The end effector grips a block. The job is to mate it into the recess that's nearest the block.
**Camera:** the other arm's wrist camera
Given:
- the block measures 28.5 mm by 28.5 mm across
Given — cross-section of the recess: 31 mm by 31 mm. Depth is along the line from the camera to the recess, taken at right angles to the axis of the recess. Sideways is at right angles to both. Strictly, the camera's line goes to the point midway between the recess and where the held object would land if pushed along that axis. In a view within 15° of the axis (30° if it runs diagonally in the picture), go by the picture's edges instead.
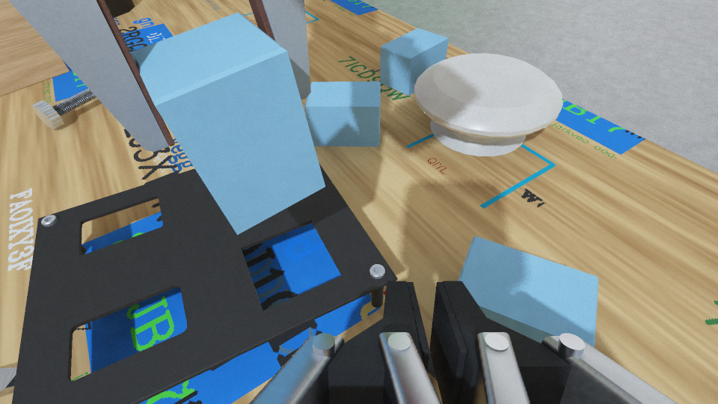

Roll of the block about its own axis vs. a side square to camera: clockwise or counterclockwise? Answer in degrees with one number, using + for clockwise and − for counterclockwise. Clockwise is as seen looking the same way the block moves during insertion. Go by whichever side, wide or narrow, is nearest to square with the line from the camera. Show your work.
Across its tip, its midline runs from [224, 204] to [302, 164]
Square to the camera, that would run from [223, 201] to [304, 167]
So it's rolled about 6° counterclockwise
So: -6
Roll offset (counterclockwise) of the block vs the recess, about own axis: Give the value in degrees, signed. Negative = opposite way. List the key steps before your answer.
Across its tip, its midline runs from [224, 204] to [302, 164]
Matched to the recess, that would run from [223, 202] to [304, 166]
So it's rolled about 6° counterclockwise
So: +6
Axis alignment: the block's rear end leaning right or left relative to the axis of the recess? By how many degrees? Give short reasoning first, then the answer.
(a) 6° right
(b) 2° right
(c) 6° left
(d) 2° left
Tip at [264, 184]
30 mm back along its center line: [226, 101]
If it were straight, that would be at [238, 98]
The difference has a component of 12.6 px left
At about 4.1 px/mm, that's 12.6 / 4.1 = 3.1 mm
Its rear end leans asin(3.1 / 30) = 6° that way, so its tip points right
So: c
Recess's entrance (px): [289, 261]
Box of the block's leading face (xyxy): [211, 143, 322, 233]
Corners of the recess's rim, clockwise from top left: [240, 247], [311, 220], [342, 275], [262, 310]
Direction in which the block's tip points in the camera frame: [0.13, 0.65, 0.75]
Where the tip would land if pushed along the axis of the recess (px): [287, 259]
